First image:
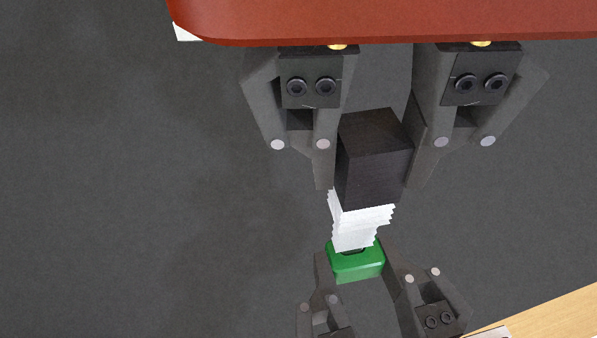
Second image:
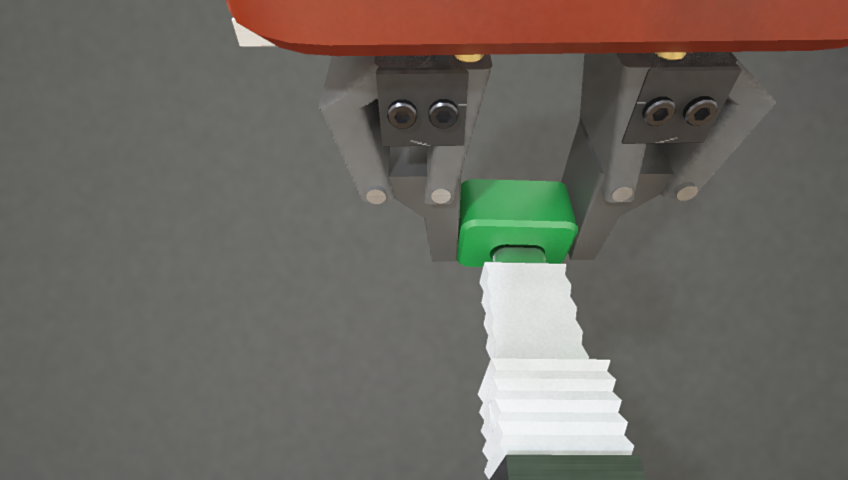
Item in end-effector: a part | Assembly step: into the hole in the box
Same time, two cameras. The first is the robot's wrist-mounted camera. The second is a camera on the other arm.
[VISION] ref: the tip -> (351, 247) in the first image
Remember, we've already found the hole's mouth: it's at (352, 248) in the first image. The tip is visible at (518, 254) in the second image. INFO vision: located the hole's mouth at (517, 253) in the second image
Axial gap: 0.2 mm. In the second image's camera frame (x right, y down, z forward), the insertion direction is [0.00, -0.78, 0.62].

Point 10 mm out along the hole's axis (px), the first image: (353, 238)
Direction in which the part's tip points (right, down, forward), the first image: [0.03, 0.68, 0.73]
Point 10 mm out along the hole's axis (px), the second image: (522, 283)
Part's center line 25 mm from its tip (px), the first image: (355, 223)

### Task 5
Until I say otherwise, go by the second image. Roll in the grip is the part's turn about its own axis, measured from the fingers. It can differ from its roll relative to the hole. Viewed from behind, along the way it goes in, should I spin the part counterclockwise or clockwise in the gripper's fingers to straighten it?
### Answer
clockwise

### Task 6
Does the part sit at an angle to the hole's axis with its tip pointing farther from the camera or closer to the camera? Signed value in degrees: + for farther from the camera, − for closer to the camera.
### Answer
0.2

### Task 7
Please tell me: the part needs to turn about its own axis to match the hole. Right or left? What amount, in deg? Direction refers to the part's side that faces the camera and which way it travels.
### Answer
0.0°
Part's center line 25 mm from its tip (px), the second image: (532, 336)
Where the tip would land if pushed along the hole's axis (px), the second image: (518, 254)
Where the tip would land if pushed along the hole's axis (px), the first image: (351, 247)
